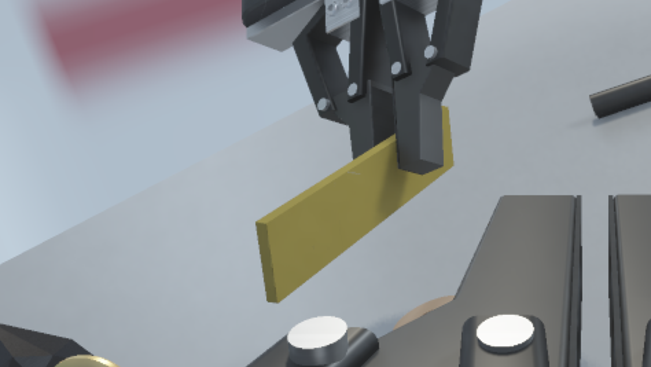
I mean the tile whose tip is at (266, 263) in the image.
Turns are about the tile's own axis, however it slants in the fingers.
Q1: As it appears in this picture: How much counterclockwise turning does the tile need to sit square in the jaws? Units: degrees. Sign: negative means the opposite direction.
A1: 24

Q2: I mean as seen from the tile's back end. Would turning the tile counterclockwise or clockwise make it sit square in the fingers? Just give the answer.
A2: clockwise

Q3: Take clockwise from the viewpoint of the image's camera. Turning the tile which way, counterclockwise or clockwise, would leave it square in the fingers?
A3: counterclockwise
